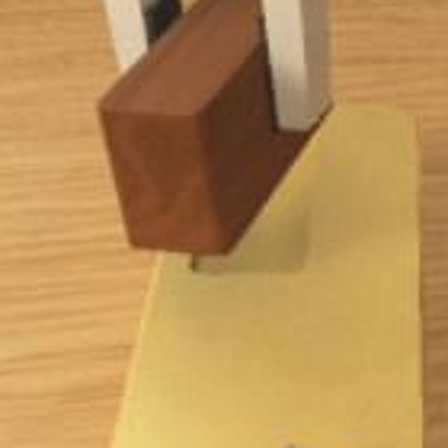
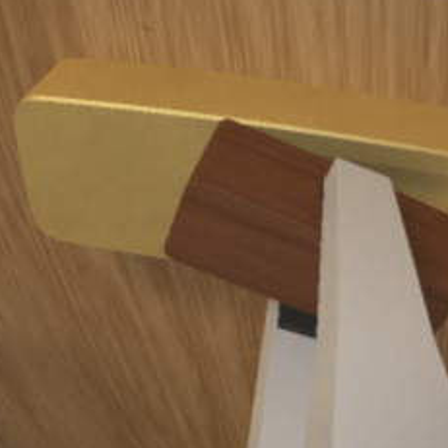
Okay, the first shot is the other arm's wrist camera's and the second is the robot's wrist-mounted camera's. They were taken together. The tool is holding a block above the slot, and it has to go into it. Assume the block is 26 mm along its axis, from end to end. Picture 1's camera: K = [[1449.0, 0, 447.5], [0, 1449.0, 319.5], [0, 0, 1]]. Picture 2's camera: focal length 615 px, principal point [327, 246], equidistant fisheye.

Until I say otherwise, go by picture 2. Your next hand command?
Swing the block's tail end 5.1 degrees further from the camera, pivoting on its leading end. Turn it 16.7 degrees anticlockwise, as seen from its tail end. Shift the block 4 mm to the right and 3 mm further from the camera. Then push it straight in.
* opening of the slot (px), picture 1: [259, 189]
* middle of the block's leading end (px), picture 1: [238, 171]
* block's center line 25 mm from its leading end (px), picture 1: [215, 39]
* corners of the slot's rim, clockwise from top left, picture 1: [220, 118], [319, 118], [304, 274], [187, 274]
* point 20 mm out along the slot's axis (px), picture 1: [252, 90]
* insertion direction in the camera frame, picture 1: [-0.02, 0.81, 0.58]
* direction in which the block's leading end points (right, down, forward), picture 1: [0.07, 0.81, 0.58]
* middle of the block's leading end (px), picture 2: [324, 199]
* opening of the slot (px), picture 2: [345, 195]
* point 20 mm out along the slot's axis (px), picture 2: [339, 254]
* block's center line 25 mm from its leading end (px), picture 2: [314, 271]
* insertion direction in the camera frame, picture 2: [0.09, -0.65, 0.75]
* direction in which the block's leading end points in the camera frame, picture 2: [0.07, -0.59, 0.81]
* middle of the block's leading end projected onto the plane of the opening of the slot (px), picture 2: [327, 182]
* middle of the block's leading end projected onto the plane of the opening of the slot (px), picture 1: [241, 203]
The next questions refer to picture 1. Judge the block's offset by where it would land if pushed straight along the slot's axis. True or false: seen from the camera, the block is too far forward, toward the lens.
True
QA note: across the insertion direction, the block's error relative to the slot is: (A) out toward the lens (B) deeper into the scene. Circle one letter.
A
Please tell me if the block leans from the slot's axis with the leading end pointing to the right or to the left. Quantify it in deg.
right, 5.0 degrees
